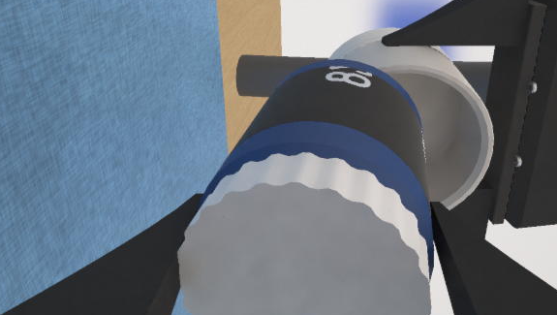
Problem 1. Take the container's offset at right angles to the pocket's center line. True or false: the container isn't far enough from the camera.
True
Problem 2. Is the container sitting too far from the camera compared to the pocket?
No
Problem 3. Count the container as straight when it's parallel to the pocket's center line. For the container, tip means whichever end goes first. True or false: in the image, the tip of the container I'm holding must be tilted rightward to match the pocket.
False
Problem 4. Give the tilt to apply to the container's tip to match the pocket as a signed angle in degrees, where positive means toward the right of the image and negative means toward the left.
-8°
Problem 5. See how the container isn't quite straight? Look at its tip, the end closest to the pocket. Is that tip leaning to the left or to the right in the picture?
Right
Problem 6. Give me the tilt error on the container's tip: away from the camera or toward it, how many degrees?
Away from the camera, 2°
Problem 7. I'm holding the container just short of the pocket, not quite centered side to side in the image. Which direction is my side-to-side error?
Leftward.
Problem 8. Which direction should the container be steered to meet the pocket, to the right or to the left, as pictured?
It should be steered to the right.
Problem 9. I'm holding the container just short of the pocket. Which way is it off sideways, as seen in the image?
Left.
